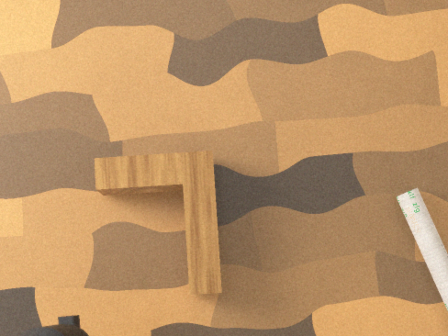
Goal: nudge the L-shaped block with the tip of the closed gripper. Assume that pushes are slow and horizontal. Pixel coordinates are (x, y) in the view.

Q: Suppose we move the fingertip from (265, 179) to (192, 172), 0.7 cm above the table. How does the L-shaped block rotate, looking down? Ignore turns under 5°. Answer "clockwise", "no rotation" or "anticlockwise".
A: anticlockwise
